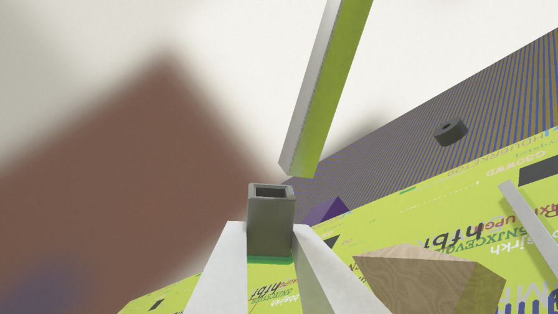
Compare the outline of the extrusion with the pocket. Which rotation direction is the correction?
Clockwise
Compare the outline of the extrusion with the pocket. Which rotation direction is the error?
Counterclockwise
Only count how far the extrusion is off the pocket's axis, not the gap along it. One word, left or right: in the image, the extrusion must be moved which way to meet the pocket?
left
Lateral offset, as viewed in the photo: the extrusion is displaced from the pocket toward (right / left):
Right
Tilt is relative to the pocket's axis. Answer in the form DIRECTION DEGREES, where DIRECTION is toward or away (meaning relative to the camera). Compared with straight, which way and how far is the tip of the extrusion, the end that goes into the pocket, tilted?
away 5.5
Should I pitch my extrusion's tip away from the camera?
No.
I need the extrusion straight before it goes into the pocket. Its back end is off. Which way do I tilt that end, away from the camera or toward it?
Away from the camera.
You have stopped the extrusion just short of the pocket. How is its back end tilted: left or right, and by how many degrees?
Right, 11.2°
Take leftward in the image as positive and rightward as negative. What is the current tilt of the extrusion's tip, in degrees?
11.2°
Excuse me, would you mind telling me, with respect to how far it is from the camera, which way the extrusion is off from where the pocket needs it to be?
Too near the camera
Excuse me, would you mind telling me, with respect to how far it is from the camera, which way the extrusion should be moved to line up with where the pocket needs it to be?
Farther from the camera
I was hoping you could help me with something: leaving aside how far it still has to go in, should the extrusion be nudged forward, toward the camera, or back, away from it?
back
